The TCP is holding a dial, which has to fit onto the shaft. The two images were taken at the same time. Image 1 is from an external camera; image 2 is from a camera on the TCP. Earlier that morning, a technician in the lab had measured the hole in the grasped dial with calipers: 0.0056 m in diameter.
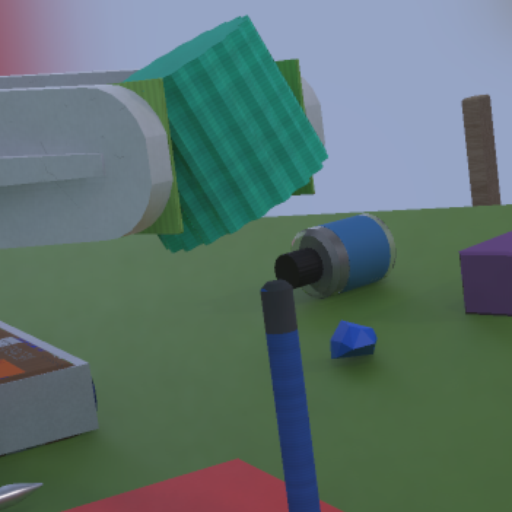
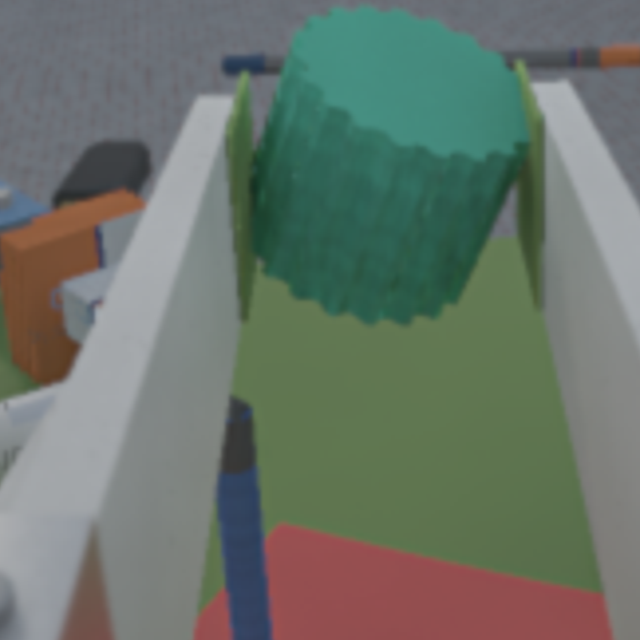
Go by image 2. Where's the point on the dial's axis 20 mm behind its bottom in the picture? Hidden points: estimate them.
[409, 100]
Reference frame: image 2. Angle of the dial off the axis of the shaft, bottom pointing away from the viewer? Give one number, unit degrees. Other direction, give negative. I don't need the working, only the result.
+16
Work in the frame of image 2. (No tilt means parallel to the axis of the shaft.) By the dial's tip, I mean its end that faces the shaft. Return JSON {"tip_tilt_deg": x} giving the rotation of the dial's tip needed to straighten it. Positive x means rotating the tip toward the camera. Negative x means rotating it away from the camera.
{"tip_tilt_deg": 16}
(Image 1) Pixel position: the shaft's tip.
[275, 281]
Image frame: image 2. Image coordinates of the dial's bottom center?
[353, 241]
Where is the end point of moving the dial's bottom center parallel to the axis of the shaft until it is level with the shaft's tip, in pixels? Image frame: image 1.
[260, 304]
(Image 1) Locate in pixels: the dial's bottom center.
[246, 199]
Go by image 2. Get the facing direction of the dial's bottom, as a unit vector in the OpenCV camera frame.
[-0.27, 0.81, 0.52]
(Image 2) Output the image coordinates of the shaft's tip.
[228, 402]
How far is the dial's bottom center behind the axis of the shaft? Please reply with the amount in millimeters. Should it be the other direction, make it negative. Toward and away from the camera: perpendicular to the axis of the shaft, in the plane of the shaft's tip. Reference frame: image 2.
+7
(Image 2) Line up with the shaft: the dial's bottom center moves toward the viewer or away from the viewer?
toward
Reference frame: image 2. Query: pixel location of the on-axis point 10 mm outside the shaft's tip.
[221, 326]
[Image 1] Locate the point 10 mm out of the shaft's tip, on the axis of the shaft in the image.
[267, 221]
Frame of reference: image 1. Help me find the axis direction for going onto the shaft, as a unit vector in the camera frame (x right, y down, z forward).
[0.12, 0.98, 0.14]
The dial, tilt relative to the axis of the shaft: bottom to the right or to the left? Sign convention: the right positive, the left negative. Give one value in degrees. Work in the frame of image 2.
-19
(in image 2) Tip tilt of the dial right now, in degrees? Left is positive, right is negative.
+19°
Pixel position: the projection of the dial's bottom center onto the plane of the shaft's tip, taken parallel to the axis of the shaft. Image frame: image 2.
[359, 363]
